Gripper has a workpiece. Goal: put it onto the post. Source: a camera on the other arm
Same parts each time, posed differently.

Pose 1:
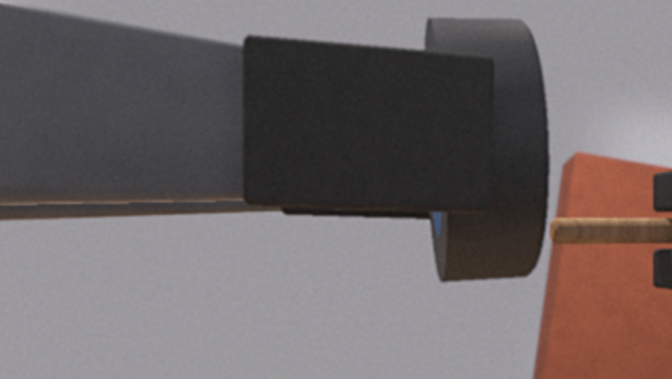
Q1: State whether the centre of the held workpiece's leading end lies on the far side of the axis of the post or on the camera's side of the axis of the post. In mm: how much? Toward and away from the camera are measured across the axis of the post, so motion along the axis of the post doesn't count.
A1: 22.8 mm to the camera's side

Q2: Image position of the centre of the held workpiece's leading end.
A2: [522, 151]

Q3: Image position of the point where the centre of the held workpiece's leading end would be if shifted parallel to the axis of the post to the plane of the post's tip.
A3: [583, 153]

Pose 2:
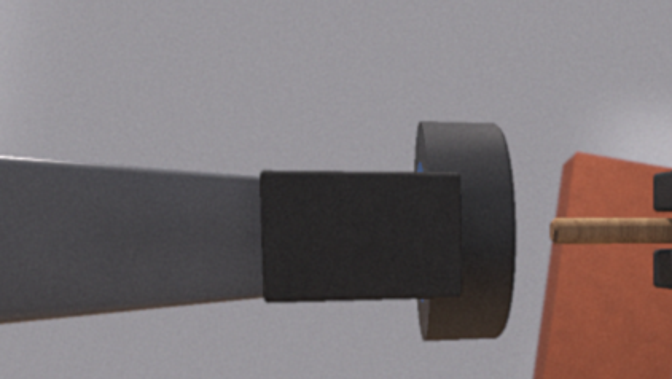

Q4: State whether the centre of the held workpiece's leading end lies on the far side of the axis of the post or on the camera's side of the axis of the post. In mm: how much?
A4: 0.0 mm

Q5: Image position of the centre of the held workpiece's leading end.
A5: [496, 231]

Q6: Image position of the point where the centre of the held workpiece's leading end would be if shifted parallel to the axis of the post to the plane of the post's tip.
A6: [551, 231]

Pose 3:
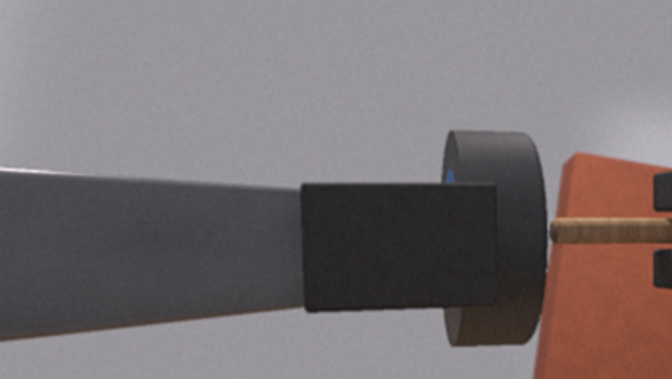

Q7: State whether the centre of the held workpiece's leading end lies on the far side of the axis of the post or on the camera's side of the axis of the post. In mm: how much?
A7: 0.3 mm to the far side

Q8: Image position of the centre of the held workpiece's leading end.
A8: [523, 239]

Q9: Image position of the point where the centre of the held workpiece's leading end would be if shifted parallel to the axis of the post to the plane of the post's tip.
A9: [551, 239]

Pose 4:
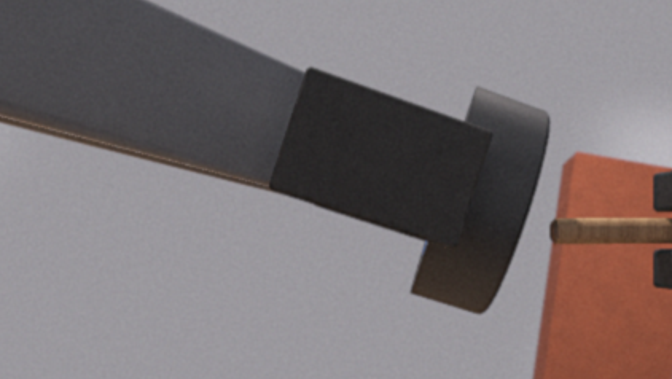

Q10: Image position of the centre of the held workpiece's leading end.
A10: [514, 214]

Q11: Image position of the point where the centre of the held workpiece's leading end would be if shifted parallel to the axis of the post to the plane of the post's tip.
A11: [551, 214]
